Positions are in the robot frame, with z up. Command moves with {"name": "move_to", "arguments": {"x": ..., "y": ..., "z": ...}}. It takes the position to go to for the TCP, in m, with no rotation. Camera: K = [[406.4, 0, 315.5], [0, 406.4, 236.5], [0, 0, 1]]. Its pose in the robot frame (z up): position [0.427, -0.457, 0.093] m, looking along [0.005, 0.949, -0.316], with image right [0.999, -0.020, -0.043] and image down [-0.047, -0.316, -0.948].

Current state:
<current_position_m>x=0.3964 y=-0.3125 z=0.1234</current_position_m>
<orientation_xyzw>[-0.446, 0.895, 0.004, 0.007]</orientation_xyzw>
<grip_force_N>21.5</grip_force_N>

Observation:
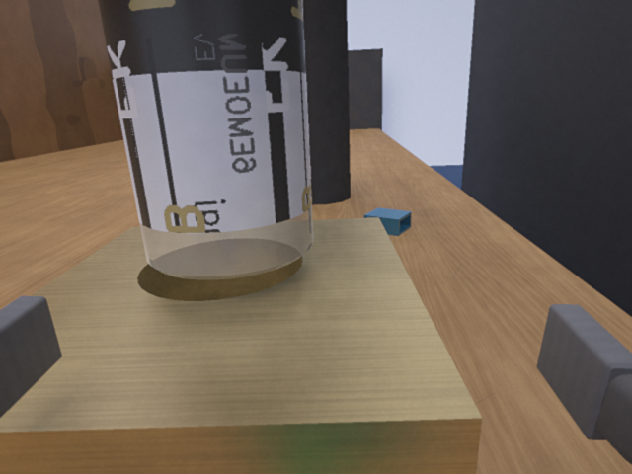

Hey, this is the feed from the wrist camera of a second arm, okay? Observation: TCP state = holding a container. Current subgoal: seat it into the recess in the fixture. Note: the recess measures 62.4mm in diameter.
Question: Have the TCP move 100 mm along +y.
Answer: {"name": "move_to", "arguments": {"x": 0.3964, "y": -0.2125, "z": 0.1234}}
